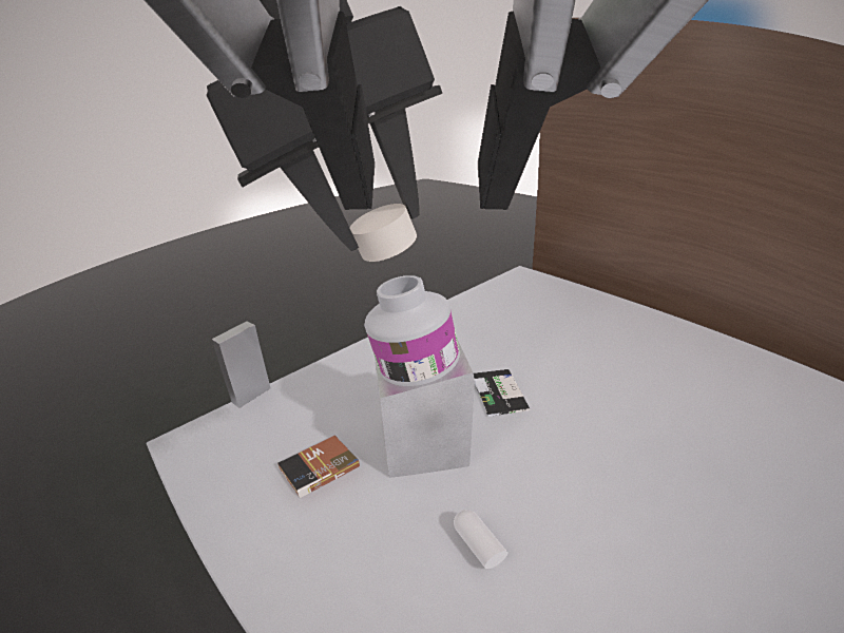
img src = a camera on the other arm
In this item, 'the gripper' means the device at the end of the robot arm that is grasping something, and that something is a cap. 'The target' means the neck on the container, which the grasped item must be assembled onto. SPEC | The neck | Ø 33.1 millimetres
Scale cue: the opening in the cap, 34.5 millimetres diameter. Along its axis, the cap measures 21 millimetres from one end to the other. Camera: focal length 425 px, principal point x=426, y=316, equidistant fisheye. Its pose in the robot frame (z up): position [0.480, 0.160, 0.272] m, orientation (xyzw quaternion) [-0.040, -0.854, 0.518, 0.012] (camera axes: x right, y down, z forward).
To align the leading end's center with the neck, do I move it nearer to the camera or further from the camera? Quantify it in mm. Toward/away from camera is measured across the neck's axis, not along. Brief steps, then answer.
Leading end at x=389, y=245, neck at x=399, y=285
Gap along the axis ≈ 31.4 mm
Pushed straight on, it lands at x=400, y=286
Its miss has a component of 1.1 px nearer to the camera
Scale that way ≈ 0.59 px/mm
Offset = 1.1 / 0.59 = 1.9 mm
Final answer: 1.9 mm further

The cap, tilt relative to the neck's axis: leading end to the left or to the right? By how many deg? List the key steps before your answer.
Leading end at x=389, y=245
20 mm back along its center line: x=377, y=219
If it were straight, that would be at x=381, y=216
The difference has a component of 4.4 px to the left
At about 1.56 px/mm, that's 4.4 / 1.56 = 2.8 mm
Its rear end leans asin(2.8 / 20) = 8° that way, so its leading end points to the right
Final answer: 8 degrees right

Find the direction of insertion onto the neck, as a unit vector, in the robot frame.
[-0.19, -0.02, -0.98]

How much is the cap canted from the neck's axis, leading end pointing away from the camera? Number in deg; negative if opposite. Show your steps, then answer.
If it were straight, the cap would be seen about 72° from end-on
It's seen about 67° from end-on
Its rear end leans 72 - 67 = 5° nearer to the camera, so its leading end points further from the camera
Final answer: +5

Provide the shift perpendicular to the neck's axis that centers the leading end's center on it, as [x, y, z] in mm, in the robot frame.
[0.6, -1.9, -0.1]

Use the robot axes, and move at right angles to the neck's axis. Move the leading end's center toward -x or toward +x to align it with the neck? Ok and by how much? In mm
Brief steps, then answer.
Move to the right ≈ -0.5 mm, along [-0.98, -0.08, 0.19]
Move further from the camera ≈ 1.9 mm, along [0.08, -1.00, 0.00]
x: -0.5 × -0.98 + 1.9 × 0.08 = 0.6 mm
Final answer: 0.6 mm +x

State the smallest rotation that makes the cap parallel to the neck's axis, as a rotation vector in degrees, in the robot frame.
[6, -8, -1]

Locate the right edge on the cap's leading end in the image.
x=416, y=233

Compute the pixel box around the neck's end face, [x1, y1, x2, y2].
[377, 275, 421, 297]

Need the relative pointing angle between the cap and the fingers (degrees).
0

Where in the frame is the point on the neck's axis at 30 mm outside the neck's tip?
x=388, y=246

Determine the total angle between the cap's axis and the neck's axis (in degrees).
10
